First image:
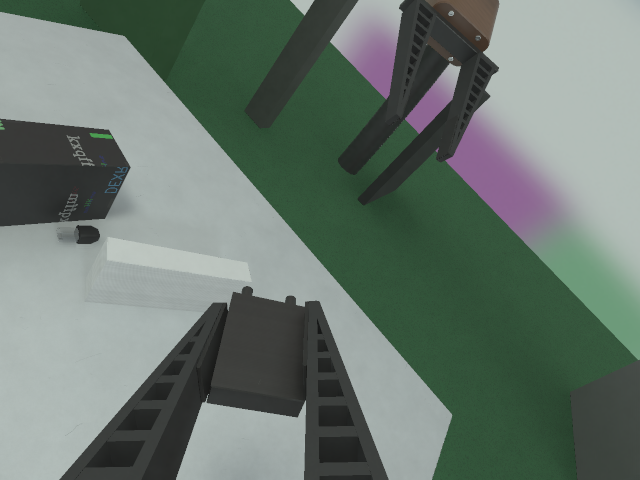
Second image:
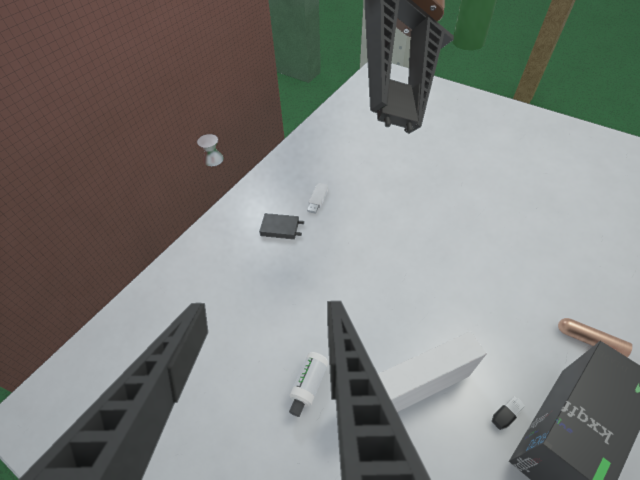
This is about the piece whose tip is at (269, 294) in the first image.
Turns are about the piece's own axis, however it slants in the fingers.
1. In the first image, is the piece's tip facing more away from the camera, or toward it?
away
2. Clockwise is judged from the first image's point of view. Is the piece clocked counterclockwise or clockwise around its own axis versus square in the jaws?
clockwise
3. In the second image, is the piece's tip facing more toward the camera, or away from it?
toward
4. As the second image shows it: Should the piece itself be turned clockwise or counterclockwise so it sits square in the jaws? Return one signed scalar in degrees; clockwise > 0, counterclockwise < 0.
17
